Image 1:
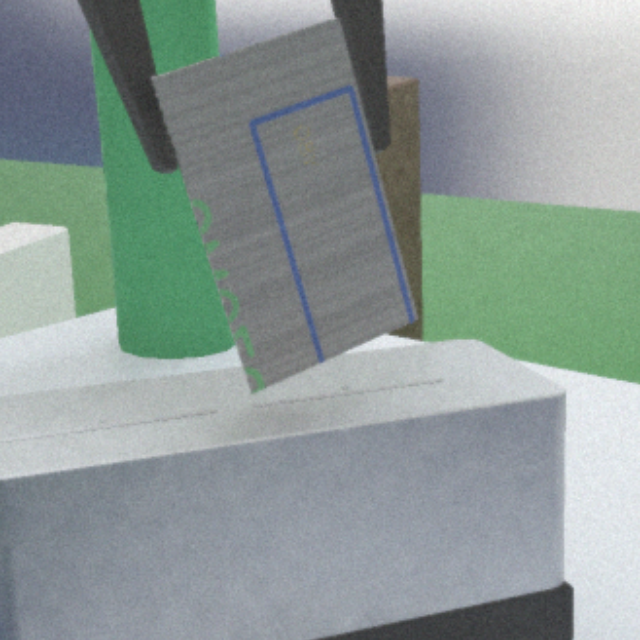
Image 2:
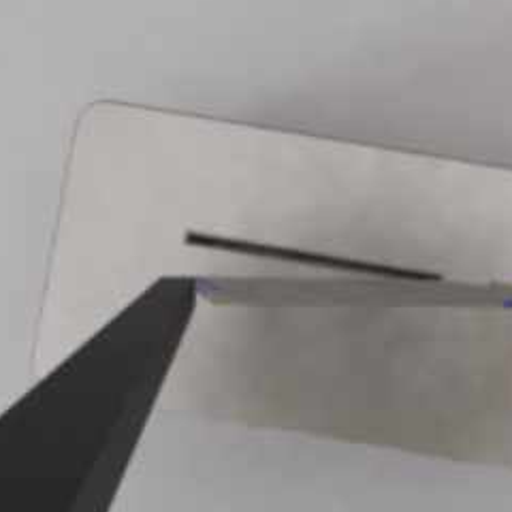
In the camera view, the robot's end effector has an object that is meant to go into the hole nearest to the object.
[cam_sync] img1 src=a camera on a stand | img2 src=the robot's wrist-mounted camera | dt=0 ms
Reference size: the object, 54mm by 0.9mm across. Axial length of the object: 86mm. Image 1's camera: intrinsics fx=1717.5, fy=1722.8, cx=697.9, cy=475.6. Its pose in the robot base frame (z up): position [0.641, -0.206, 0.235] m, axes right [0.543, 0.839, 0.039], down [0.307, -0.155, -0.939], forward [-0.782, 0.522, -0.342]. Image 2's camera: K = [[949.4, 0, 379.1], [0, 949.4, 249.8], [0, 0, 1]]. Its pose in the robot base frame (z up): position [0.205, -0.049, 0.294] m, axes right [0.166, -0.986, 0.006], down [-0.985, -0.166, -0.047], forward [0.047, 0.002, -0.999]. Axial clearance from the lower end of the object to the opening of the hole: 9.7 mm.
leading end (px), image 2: [317, 280]
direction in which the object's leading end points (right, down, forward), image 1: [0.17, 0.88, 0.45]
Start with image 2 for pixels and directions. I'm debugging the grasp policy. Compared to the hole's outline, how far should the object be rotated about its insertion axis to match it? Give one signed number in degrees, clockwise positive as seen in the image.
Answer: 9°
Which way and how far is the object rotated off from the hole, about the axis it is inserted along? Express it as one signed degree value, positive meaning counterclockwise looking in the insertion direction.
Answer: +9°
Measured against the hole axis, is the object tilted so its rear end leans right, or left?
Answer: right
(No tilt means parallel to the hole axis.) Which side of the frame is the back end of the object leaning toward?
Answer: Right
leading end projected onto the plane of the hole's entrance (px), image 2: [320, 281]
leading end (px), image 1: [337, 355]
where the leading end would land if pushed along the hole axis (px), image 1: [338, 389]
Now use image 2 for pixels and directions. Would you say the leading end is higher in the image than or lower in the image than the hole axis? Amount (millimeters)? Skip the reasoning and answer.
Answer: lower, 5 mm
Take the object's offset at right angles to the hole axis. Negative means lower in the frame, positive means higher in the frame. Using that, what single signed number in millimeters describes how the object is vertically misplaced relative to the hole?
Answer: -5 mm
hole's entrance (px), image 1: [351, 392]
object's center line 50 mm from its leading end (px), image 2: [376, 290]
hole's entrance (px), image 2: [314, 258]
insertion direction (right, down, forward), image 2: [-0.01, 0.05, 1.00]
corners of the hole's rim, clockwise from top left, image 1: [254, 404], [439, 379], [442, 381], [257, 406]
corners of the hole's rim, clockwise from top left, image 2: [190, 233], [440, 275], [439, 284], [188, 242]
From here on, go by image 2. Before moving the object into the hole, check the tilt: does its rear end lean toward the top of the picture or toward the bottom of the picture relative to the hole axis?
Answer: down
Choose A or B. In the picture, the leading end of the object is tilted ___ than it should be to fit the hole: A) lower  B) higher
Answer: B
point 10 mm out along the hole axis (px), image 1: [350, 357]
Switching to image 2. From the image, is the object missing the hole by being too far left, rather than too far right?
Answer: No
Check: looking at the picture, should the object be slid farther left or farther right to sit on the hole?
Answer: Farther left
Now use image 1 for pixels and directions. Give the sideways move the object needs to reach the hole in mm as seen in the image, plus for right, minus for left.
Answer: +4 mm
